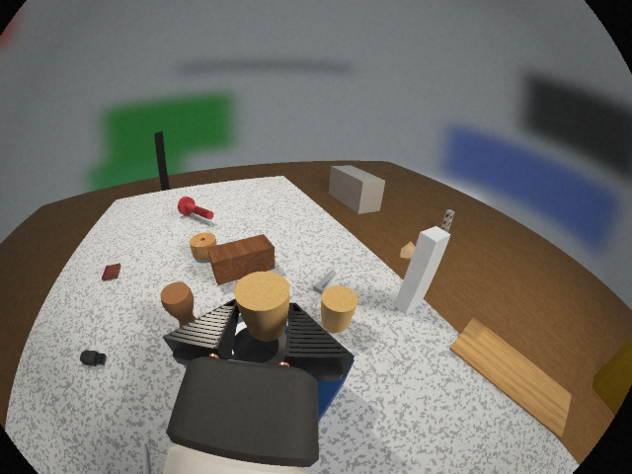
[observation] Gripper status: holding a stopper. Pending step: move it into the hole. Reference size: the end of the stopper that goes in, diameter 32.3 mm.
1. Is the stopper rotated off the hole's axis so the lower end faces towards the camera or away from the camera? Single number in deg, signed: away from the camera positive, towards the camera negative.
0

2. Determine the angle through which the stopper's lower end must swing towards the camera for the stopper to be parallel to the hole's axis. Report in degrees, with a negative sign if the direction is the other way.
0

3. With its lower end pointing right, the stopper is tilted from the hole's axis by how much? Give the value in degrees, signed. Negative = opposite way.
1

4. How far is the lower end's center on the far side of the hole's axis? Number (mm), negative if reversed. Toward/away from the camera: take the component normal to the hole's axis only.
10.8

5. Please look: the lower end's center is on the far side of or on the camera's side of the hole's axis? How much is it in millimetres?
Far side, 10.8 mm

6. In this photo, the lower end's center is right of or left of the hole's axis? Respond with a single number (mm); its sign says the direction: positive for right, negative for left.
10.4

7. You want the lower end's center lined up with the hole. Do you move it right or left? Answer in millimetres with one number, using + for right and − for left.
-10.4
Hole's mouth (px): (255, 343)
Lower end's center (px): (267, 326)
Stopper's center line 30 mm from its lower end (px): (262, 297)
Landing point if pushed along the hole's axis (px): (267, 330)
